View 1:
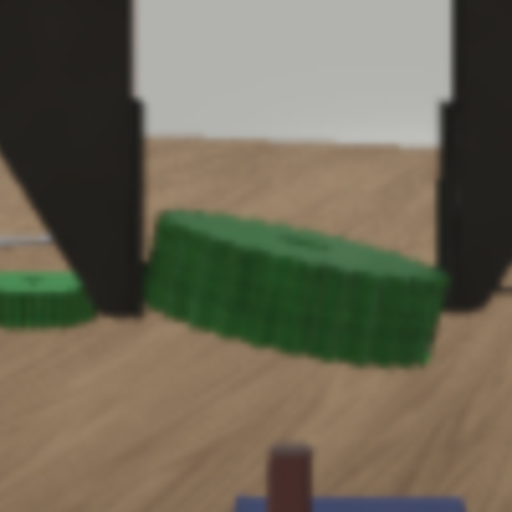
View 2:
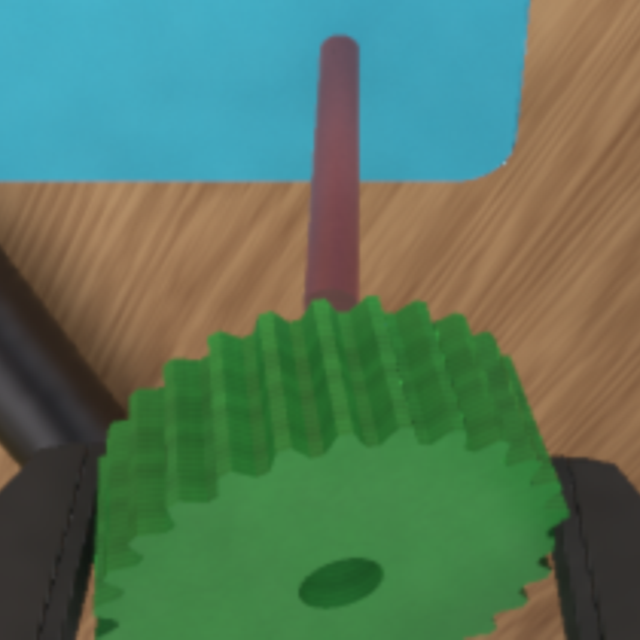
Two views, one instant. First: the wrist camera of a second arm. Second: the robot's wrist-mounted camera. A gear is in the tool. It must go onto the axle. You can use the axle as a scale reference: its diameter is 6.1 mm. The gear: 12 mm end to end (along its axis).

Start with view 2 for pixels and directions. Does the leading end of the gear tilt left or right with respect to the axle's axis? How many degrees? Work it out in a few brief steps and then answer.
Leading end at (318, 445)
10 mm back along its center line: (337, 561)
If it were straight, that would be at (313, 564)
The difference has a component of 24.6 px right
At about 12.04 px/mm, that's 24.6 / 12.04 = 2.0 mm
Its rear end leans asin(2.0 / 10) = 12° that way, so its leading end points left
Answer: left, 12 degrees
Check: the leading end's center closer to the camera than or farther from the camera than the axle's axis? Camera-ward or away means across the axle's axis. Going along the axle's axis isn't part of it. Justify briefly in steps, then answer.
View 2: leading end at (318, 445), axle at (331, 307)
View 1: leading end at (284, 329), axle at (290, 448)
Let g be the gap along the axis, d the offset away from view 2's camera, and s the offset to the right in view 2
s ≈ -0.8 mm
In view 2 it looks 11.6 mm out along the axis: 0.79 g + 0.62 d = 11.6
In view 1 it looks 15.6 mm out along the axis: 0.96 g - 0.26 d + 0.04 s = 15.6
Solving: g = 15.9 mm, d = -1.5 mm
Answer: closer
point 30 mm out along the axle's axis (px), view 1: (294, 224)
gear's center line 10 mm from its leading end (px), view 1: (301, 255)
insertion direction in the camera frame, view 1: [-0.01, 1.00, 0.08]
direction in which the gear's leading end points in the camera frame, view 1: [-0.21, 0.98, 0.04]
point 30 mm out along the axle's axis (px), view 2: (320, 631)
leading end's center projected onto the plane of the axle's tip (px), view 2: (324, 298)
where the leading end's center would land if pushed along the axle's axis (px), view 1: (283, 445)
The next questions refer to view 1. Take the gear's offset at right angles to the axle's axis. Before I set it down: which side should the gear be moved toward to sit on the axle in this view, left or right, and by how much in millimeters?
Right, 1.0 millimeters
